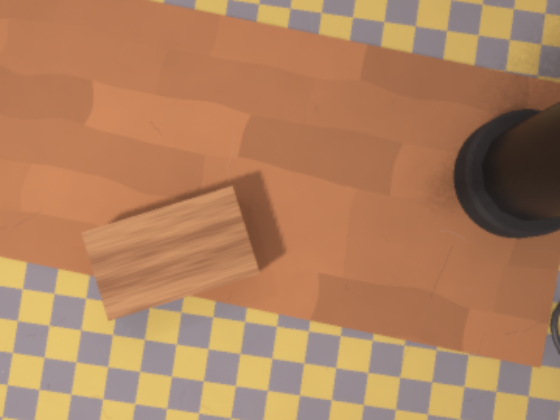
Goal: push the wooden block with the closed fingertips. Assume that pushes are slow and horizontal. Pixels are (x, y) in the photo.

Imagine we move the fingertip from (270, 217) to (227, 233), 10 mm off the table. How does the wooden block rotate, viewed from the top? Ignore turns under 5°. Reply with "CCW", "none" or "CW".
none
